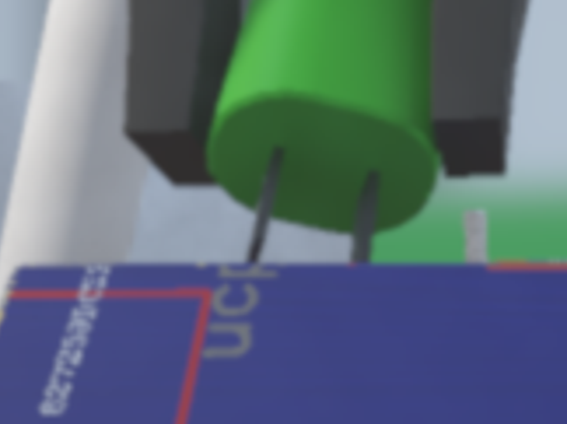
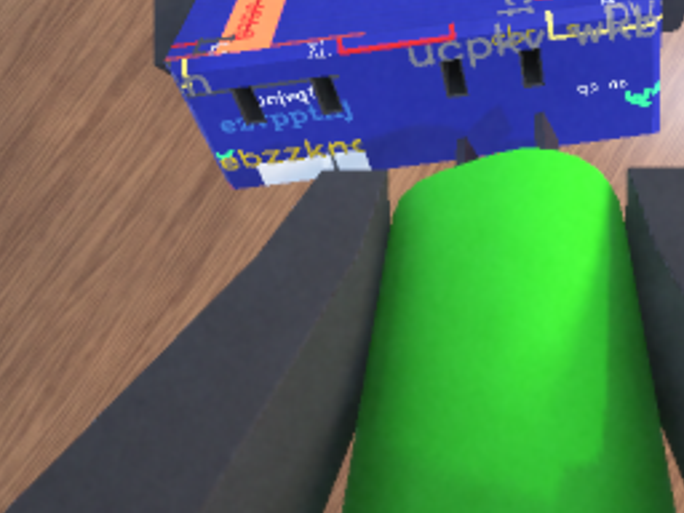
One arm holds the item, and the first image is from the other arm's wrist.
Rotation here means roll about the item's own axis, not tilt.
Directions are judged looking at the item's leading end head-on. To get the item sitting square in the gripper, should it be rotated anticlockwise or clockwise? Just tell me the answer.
Anticlockwise
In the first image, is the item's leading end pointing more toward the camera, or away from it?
Toward
